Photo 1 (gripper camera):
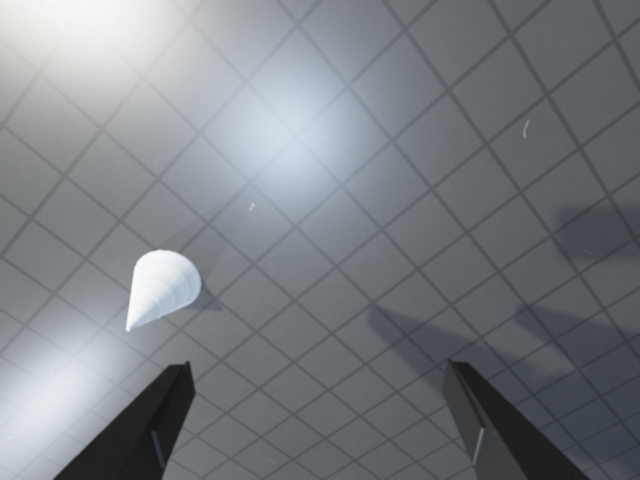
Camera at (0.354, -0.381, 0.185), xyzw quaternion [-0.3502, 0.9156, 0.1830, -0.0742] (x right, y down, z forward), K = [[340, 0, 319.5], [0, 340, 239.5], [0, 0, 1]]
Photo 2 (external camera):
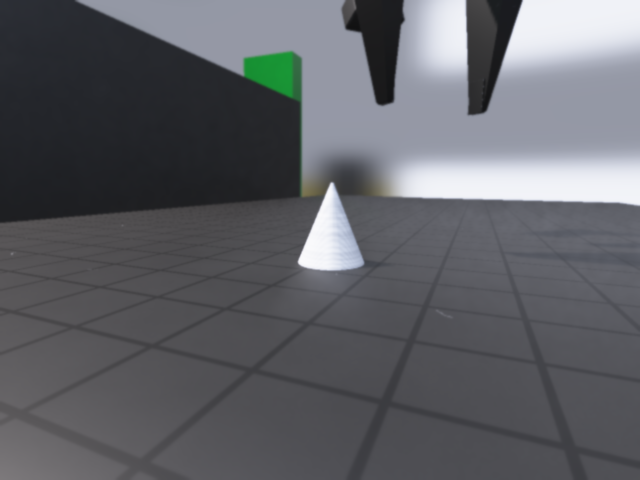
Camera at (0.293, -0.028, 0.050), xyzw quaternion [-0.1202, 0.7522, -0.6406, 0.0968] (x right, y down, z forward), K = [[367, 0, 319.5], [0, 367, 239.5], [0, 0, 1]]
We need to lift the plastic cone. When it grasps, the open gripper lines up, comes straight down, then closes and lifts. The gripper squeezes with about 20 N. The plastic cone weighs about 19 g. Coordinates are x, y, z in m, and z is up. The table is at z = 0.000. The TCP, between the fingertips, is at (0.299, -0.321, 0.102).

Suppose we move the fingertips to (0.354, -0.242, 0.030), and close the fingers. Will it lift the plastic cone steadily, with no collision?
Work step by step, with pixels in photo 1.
Open fingertips: (68, 307) and (218, 306)
Their height above the table: 0.030 m
Way in: clear.
The fingers overlap it by 0.018 m from their tips.
Width at the pads: 0.014 m
Once gripped, the pads press on it about 20° from head-on.
Weight: about 19 g
Center of mass: (159, 290), 0.000 m horizontally from the middle of where it's gripped
The pads can hold that.
Answer: Yes
